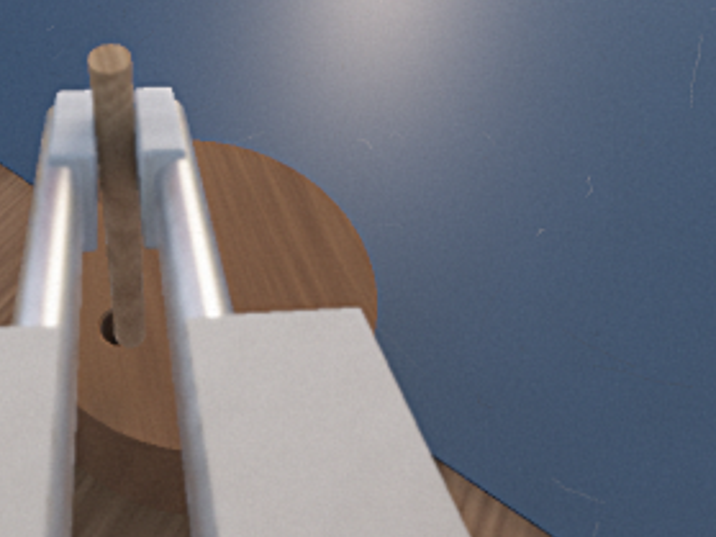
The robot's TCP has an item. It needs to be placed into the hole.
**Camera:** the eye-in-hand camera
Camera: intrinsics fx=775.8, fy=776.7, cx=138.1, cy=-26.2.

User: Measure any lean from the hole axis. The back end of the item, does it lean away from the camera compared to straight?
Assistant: No

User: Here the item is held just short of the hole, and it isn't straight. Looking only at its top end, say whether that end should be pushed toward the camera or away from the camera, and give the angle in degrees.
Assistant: Away from the camera, 2.9°

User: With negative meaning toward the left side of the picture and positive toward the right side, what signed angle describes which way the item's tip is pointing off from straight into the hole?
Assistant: +1.6°

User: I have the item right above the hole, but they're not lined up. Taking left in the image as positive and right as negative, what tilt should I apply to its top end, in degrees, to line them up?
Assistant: -1.6°

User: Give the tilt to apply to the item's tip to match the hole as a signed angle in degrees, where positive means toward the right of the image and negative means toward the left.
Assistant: -1.6°

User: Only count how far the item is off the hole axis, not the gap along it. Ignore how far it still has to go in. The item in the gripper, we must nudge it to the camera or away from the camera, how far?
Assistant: Away from the camera, 6 mm.

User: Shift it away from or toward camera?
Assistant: Away

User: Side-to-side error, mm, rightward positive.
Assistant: 2 mm
